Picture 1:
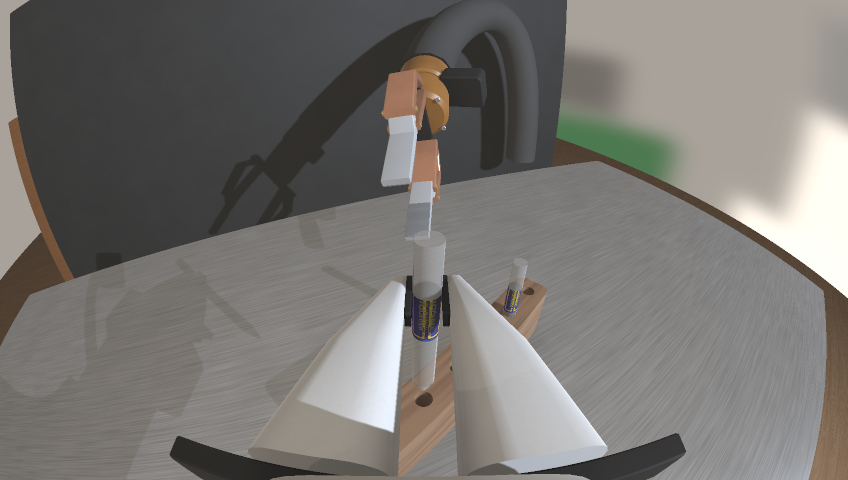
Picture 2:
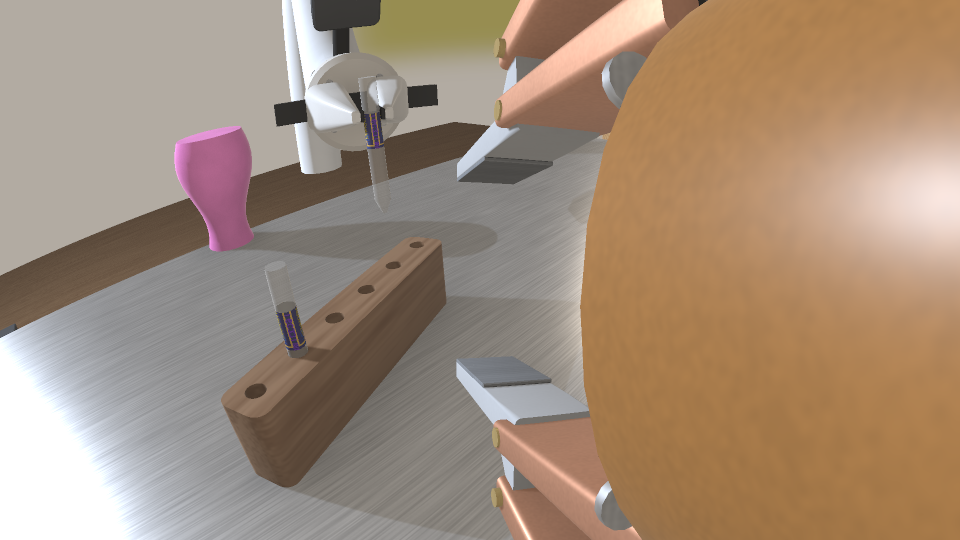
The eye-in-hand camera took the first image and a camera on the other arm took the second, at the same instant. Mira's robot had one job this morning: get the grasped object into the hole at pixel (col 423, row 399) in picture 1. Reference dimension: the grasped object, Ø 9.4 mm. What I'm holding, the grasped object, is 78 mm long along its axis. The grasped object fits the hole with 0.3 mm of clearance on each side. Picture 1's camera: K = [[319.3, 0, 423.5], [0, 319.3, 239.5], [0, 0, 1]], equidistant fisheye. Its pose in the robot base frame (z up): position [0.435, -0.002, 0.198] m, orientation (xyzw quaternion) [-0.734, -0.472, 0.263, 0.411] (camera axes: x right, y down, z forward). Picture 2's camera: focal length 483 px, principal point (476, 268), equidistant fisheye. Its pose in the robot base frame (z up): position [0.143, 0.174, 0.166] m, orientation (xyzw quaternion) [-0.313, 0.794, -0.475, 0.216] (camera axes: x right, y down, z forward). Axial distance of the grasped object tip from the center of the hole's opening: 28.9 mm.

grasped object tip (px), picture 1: (422, 388)
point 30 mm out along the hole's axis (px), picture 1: (423, 367)
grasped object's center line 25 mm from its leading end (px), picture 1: (424, 355)
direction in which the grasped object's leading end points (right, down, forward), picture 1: [-0.03, 0.85, 0.53]
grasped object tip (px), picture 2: (384, 212)
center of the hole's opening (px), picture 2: (393, 265)
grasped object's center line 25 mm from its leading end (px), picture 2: (378, 171)
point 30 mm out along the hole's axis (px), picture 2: (387, 217)
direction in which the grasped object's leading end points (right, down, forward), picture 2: [0.07, 0.88, 0.46]
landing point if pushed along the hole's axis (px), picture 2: (390, 257)
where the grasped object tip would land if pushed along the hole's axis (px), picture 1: (422, 416)
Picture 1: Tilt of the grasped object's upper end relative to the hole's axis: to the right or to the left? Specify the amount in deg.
1° right
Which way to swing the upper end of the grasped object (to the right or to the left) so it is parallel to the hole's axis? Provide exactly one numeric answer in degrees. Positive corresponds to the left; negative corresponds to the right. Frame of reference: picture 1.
1
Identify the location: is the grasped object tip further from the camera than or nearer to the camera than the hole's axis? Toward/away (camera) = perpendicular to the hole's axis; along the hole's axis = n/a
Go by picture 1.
nearer
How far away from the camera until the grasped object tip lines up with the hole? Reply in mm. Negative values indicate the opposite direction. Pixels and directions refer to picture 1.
11.0
